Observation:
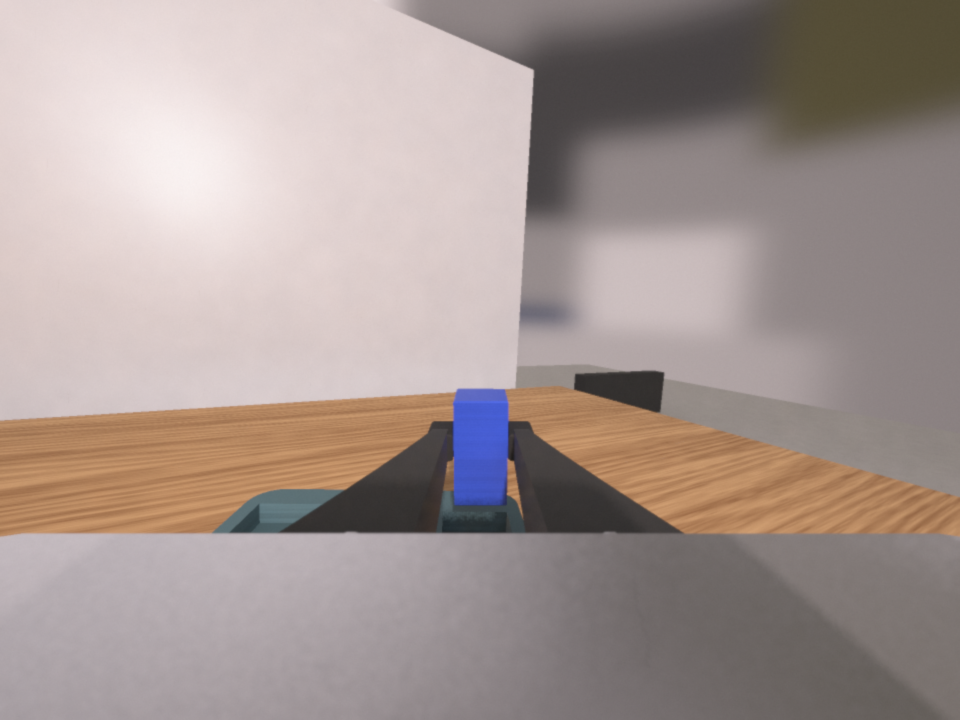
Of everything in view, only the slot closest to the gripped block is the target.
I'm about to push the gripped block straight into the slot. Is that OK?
Not yet. Tilt the gripped block's top 2° right and 3° to the far side, pivoting on its tip. Twist it 4° counterclockwise, as seen from its top. Then guide it straight in.
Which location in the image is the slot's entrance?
(477, 530)
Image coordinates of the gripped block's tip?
(480, 492)
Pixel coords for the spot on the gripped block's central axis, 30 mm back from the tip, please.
(480, 415)
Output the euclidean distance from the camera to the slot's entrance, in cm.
15.4 cm
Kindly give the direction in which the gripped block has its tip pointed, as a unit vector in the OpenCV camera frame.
[0.00, 0.99, 0.17]
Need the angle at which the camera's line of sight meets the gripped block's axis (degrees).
61°
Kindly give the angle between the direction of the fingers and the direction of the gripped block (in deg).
90°
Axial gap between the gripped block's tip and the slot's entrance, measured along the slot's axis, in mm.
13.9 mm
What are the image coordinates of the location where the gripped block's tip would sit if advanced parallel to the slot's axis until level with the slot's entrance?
(479, 527)
